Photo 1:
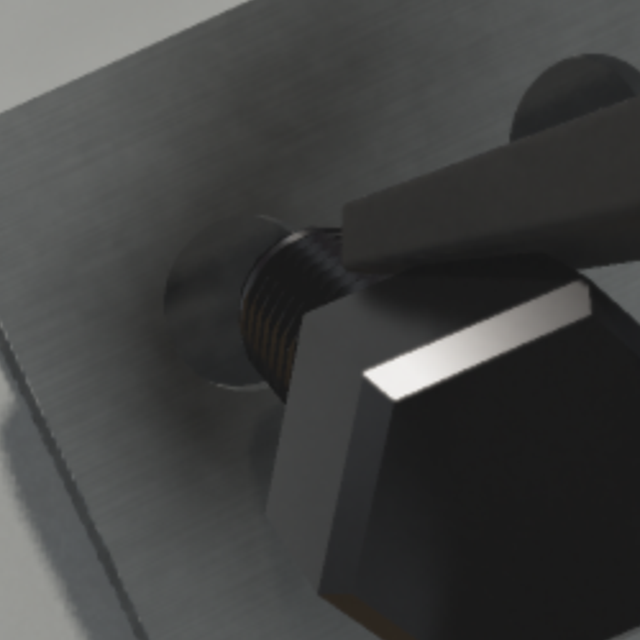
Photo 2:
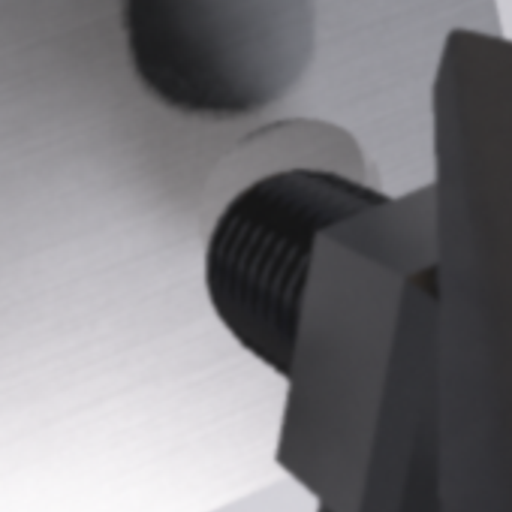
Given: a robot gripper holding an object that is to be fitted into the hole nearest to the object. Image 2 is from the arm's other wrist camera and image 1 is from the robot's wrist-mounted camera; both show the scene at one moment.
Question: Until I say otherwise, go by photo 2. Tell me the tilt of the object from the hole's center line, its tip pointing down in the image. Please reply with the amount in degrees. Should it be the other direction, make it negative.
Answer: 11

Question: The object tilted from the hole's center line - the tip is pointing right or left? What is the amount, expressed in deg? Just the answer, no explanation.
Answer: 2 degrees left

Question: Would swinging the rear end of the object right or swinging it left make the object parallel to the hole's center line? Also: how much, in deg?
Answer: 2 degrees left
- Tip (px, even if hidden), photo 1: (319, 309)
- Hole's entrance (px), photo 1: (249, 303)
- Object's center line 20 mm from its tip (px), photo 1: (390, 374)
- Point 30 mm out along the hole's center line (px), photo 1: (344, 325)
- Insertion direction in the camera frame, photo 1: [-0.20, -0.21, 0.96]
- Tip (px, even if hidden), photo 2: (294, 262)
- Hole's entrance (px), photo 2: (292, 210)
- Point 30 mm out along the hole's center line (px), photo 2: (423, 359)
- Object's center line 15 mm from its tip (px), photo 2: (364, 302)
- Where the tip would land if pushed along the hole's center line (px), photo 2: (252, 211)
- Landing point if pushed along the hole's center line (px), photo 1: (286, 302)

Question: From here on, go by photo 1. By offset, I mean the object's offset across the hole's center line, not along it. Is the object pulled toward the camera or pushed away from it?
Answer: pushed
